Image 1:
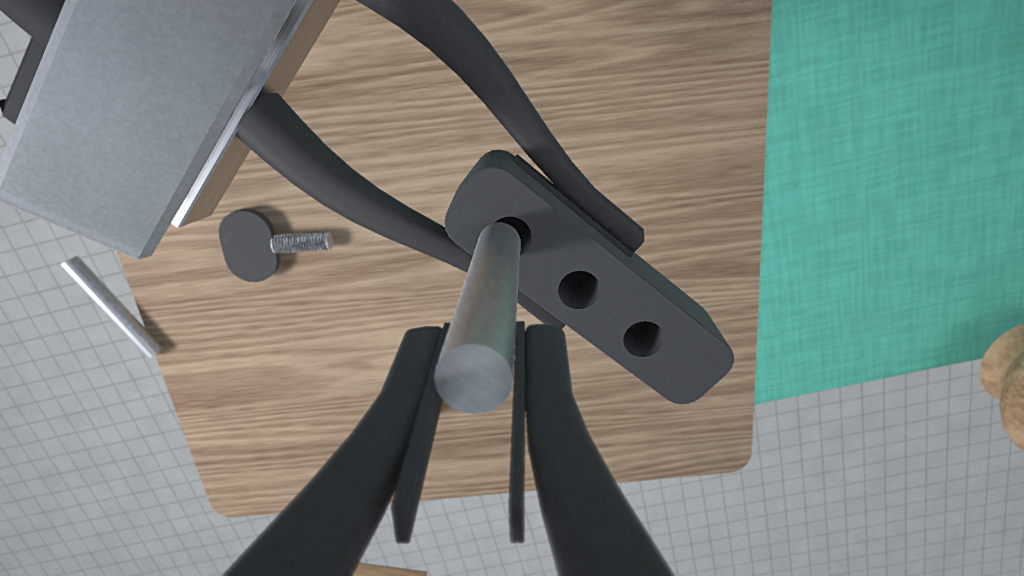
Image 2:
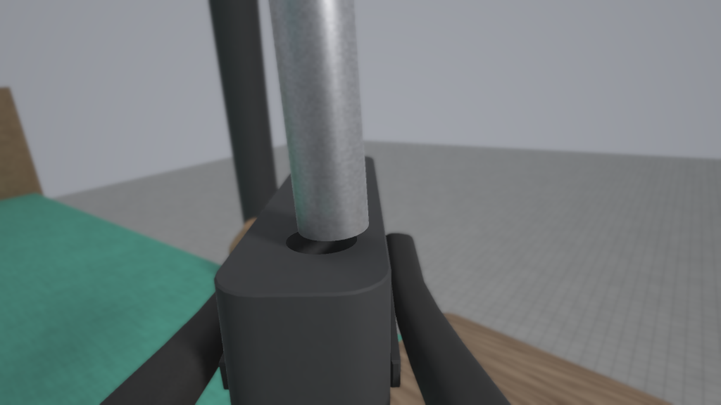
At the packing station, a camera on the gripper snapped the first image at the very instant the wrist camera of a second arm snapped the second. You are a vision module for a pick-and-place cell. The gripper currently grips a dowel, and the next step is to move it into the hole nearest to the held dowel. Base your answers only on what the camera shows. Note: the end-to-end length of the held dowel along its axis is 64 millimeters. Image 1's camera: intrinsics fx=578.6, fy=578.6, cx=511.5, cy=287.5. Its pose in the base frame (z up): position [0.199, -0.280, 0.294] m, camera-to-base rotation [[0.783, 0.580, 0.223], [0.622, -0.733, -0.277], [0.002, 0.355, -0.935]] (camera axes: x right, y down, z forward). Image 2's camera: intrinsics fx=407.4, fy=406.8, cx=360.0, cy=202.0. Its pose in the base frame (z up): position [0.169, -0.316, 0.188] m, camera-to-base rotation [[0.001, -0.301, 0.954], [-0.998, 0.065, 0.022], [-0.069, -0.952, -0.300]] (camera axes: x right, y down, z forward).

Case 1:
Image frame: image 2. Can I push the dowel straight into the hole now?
No. Tilt the dowel's tail end 3° right and 2° to the far side, pivoting on its leading end. Move the dowel 1.7 mm left and 1.7 mm to the far side. Then slide it straight in.
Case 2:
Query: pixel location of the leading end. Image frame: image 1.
[499, 243]
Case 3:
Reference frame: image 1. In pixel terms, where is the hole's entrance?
[510, 237]
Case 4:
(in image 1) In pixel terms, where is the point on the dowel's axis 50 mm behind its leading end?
[482, 333]
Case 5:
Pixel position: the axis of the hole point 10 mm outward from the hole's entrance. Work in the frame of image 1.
[508, 252]
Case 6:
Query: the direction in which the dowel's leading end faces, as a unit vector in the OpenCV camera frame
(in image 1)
[0.03, -0.33, 0.94]
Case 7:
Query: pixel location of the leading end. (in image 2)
[333, 225]
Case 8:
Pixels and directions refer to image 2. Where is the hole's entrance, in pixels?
[321, 239]
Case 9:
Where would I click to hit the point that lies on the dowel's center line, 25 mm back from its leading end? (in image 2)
[314, 25]
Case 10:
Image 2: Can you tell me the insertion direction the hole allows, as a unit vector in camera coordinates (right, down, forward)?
[0.02, 0.96, 0.29]
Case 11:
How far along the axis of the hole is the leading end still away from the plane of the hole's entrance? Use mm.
2.6 mm
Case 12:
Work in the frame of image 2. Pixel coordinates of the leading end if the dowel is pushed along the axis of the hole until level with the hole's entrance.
[334, 243]
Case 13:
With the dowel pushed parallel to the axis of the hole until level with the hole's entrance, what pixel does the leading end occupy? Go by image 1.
[499, 239]
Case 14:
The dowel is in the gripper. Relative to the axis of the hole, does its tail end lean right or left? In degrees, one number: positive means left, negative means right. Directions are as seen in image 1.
1
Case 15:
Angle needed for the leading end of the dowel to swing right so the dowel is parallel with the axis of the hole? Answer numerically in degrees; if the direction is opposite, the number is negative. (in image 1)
-1
